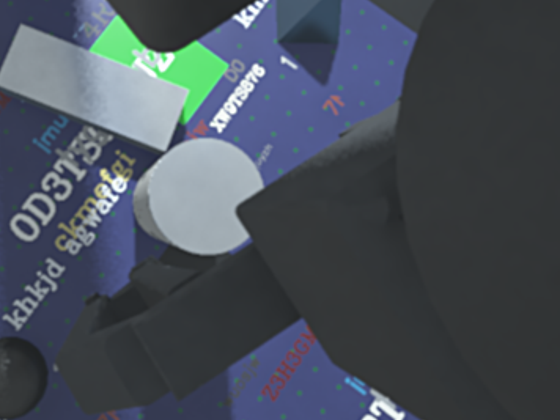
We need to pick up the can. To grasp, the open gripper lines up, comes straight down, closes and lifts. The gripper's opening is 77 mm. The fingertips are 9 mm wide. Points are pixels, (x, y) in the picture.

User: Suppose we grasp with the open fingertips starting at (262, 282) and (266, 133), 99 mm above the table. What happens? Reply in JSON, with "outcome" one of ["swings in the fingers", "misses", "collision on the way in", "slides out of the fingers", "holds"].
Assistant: {"outcome": "misses"}
